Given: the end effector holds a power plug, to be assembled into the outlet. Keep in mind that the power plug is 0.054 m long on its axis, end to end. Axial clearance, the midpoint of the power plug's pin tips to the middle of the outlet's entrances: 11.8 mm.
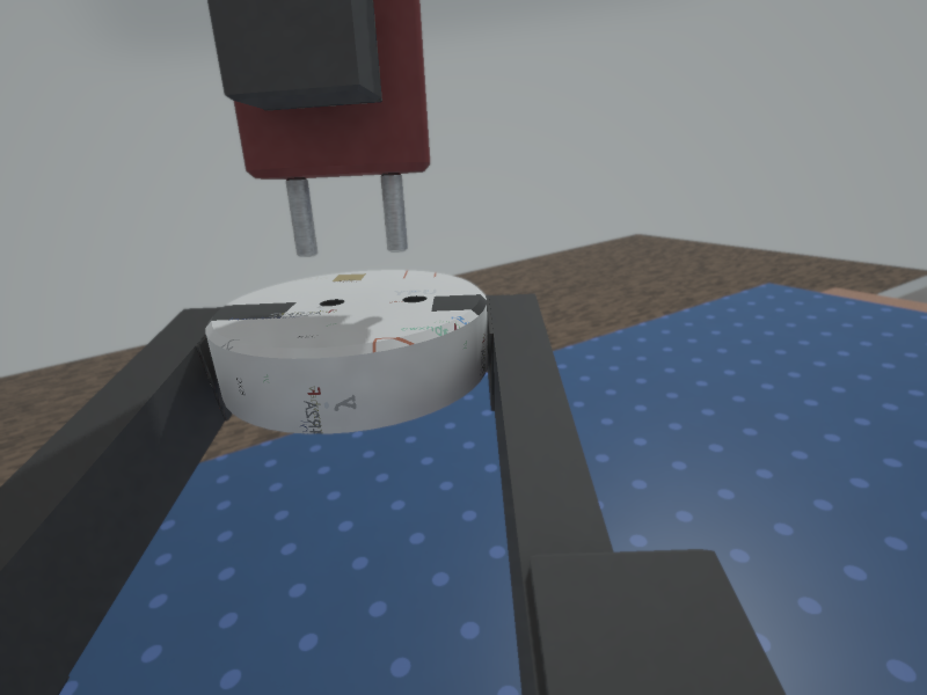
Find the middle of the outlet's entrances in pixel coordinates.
(373, 300)
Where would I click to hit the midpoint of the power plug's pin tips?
(353, 253)
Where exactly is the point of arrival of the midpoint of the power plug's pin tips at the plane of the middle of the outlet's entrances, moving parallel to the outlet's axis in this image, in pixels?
(359, 307)
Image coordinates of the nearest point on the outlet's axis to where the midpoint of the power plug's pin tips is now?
(367, 249)
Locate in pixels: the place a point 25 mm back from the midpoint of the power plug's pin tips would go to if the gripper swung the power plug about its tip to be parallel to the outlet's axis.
(336, 124)
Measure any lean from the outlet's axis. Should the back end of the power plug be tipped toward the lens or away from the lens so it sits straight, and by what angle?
Toward the lens, 4°
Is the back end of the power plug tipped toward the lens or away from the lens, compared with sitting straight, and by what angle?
Away from the lens, 4°
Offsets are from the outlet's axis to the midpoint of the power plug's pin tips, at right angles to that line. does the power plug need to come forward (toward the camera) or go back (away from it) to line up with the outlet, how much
back, 3.9 mm
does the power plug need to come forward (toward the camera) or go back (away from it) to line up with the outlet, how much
back, 3.9 mm
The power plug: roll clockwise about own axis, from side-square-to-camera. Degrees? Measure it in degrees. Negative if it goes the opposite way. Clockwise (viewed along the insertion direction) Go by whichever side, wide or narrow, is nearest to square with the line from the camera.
10
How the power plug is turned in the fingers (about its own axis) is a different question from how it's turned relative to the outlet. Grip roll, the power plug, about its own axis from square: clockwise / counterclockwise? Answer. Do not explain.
counterclockwise
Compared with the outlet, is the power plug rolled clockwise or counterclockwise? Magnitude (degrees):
counterclockwise, 3°
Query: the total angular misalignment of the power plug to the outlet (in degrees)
4°
